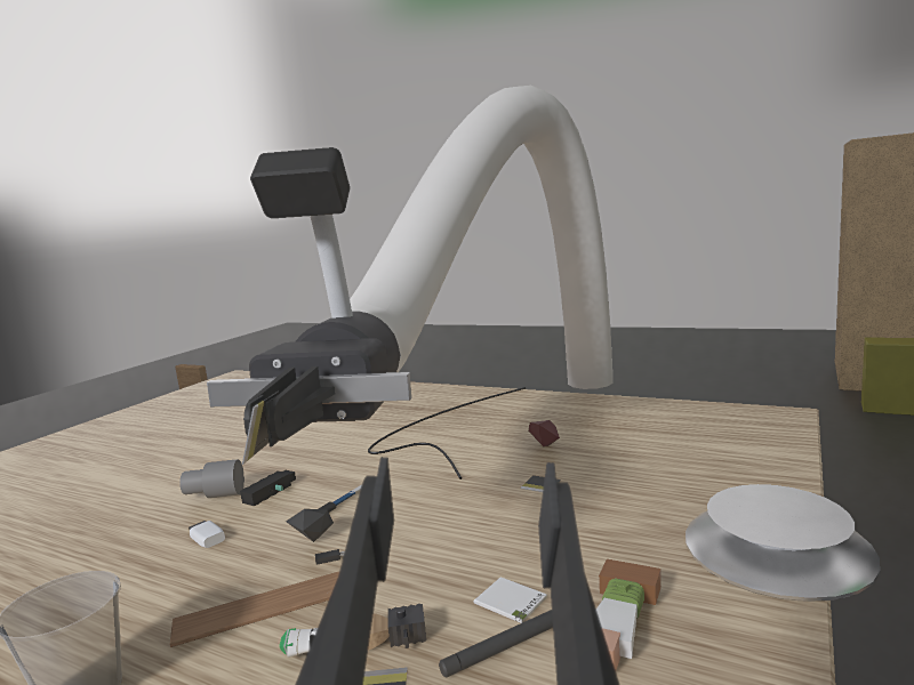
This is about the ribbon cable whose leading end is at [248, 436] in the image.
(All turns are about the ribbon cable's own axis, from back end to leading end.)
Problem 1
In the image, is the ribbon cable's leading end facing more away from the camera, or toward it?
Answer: Toward

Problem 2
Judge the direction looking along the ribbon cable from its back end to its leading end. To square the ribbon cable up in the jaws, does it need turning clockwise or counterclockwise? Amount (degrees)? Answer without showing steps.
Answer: Clockwise, 18 degrees

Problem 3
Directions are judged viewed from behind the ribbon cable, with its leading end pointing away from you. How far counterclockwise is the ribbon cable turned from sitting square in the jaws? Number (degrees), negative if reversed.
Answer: 18
